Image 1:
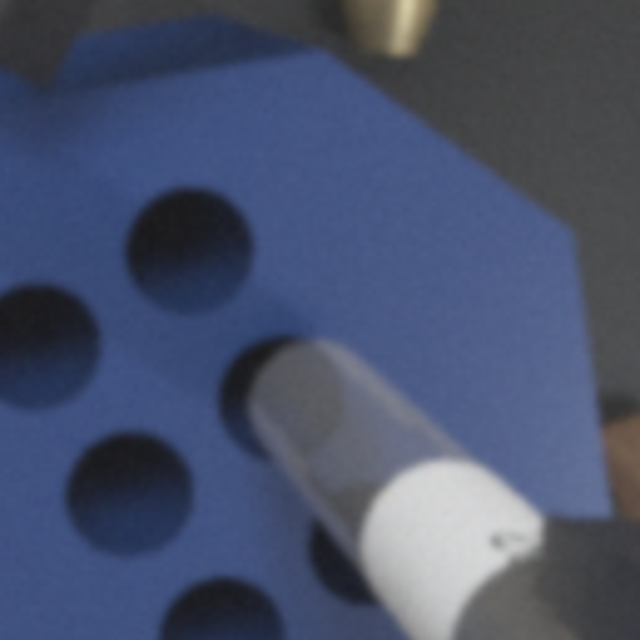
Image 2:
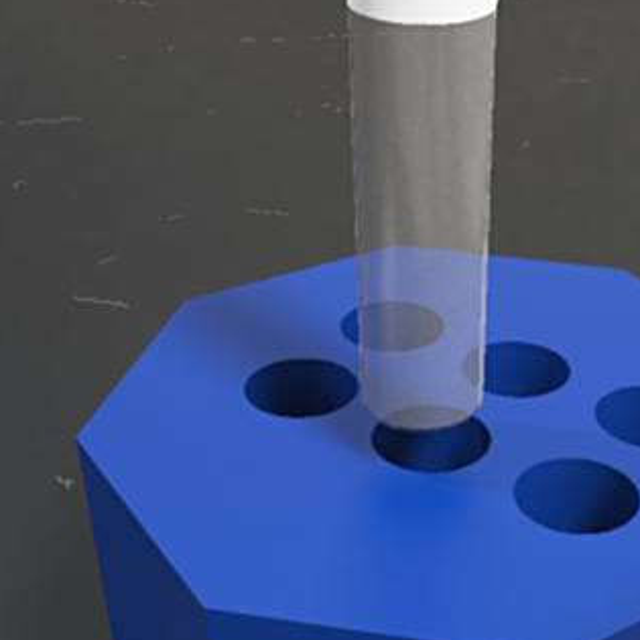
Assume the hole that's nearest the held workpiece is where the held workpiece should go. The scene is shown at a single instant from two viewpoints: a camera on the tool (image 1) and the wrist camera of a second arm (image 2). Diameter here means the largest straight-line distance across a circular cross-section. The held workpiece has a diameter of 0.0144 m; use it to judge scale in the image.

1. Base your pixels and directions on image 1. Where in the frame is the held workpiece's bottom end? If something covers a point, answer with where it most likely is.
x=312, y=401
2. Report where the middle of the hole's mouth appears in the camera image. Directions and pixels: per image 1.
x=281, y=399
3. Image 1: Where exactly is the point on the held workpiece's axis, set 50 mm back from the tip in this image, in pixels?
x=456, y=556
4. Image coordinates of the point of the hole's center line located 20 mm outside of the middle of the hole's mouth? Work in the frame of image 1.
x=322, y=450
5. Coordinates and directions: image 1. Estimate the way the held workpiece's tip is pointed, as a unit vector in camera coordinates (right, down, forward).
[-0.11, -0.06, 0.99]
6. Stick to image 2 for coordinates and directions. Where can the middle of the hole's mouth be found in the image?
x=431, y=437
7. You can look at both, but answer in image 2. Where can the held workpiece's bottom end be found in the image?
x=422, y=401
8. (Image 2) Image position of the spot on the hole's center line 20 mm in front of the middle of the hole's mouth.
x=434, y=294
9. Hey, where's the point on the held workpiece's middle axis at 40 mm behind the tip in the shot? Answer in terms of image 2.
x=422, y=69
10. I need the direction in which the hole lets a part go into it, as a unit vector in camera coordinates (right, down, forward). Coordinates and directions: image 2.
[-0.04, 0.83, 0.56]
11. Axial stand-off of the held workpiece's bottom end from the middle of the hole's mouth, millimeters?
7 mm
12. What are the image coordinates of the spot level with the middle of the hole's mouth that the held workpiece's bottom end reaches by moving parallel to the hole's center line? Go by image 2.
x=421, y=447
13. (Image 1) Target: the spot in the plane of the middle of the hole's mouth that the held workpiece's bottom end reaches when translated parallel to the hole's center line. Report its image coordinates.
x=298, y=385
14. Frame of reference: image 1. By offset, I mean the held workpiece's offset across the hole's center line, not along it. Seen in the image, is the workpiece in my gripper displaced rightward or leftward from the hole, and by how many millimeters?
Rightward, 2 mm
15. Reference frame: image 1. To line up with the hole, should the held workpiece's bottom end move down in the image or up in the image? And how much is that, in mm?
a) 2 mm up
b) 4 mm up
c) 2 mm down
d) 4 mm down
c
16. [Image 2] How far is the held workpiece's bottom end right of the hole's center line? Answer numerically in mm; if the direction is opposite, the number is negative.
-1
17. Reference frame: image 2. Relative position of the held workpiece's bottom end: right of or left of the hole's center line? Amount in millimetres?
Left, 1 mm
